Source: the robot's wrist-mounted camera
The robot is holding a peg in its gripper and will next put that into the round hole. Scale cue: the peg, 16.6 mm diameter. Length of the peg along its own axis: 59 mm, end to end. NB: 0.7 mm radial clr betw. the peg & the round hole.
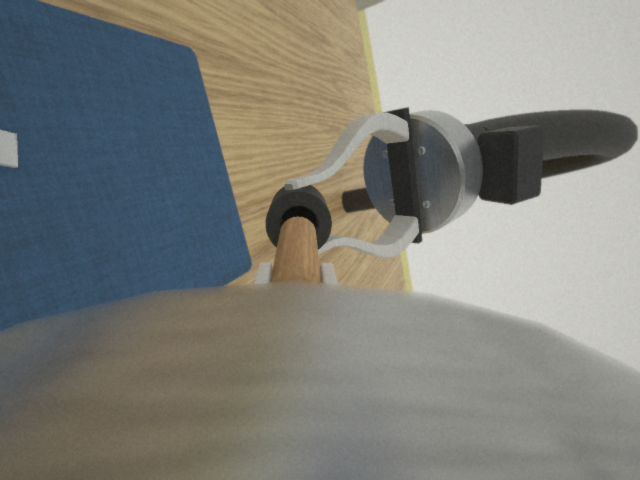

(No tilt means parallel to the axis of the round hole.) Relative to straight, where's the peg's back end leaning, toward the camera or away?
It's leaning away from the camera.
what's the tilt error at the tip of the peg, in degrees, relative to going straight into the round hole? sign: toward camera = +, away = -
+2°
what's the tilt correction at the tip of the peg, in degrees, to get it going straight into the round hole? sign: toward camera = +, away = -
-2°
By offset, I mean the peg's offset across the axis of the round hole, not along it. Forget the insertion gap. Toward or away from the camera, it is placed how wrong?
Too far away from the camera
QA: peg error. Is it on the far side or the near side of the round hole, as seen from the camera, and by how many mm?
Far side, 2 mm
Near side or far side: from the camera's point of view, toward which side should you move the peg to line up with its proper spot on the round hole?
Near side
